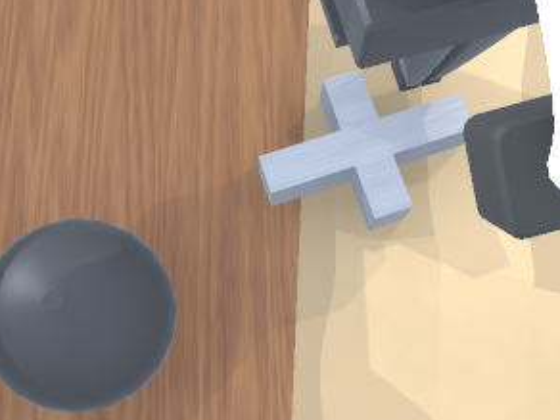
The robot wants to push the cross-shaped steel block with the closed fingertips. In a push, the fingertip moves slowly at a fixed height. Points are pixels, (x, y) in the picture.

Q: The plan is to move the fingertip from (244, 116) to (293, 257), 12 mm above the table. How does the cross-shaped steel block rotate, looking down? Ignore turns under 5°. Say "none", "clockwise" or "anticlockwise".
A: anticlockwise
